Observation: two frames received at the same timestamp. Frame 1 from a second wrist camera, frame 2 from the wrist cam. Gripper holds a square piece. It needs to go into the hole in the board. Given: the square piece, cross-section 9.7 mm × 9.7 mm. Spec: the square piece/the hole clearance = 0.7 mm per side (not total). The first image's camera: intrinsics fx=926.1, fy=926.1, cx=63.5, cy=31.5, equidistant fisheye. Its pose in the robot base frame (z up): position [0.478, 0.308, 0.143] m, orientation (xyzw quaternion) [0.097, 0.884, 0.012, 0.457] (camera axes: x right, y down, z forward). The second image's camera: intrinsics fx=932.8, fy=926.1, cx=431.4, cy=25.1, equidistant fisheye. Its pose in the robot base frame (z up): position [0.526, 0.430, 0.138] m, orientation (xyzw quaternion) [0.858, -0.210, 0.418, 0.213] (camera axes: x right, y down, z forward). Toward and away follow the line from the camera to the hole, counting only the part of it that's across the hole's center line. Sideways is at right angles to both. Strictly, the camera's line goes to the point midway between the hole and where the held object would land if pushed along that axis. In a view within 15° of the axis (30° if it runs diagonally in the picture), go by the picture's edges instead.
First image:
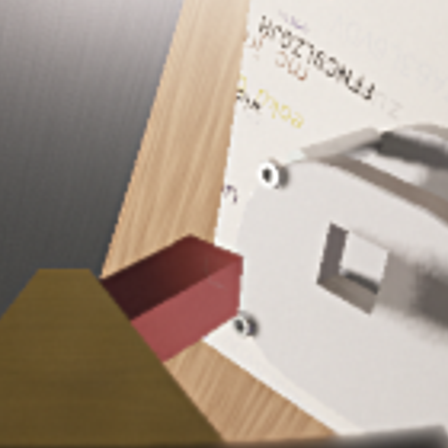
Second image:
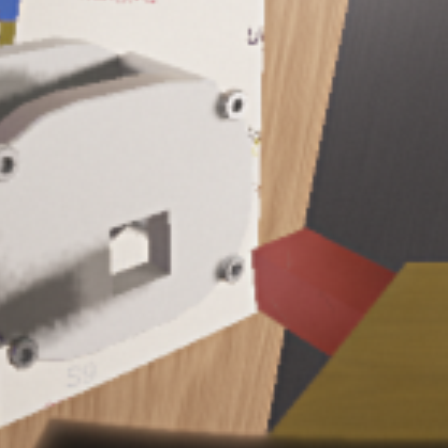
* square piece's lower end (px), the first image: (214, 274)
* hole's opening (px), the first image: (350, 268)
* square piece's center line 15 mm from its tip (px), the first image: (143, 315)
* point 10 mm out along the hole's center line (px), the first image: (308, 289)
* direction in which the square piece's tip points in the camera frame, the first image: [0.72, -0.18, 0.67]
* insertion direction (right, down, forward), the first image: [0.81, -0.11, 0.58]
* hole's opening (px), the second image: (141, 252)
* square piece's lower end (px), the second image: (280, 268)
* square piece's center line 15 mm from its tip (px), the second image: (351, 308)
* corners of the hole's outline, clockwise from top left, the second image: (109, 229), (169, 209), (171, 274), (113, 296)
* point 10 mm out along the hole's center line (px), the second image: (185, 277)
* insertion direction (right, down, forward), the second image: [-0.81, -0.19, 0.56]
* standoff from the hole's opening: 18 mm
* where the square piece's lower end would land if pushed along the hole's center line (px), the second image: (198, 227)
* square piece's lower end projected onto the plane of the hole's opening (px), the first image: (294, 242)

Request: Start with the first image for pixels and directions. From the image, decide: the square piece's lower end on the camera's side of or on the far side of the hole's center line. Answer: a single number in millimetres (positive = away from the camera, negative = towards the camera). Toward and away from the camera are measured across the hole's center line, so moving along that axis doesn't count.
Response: 8

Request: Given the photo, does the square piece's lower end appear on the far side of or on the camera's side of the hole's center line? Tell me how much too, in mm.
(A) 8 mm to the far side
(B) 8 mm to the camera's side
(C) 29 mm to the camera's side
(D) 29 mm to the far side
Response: A

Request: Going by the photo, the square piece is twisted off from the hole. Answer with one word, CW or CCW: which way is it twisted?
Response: CCW

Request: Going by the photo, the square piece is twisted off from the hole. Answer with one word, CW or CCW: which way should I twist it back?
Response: CW

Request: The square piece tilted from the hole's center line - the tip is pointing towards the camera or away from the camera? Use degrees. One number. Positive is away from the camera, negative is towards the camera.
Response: 4

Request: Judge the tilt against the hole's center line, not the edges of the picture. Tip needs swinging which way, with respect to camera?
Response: Toward the camera.
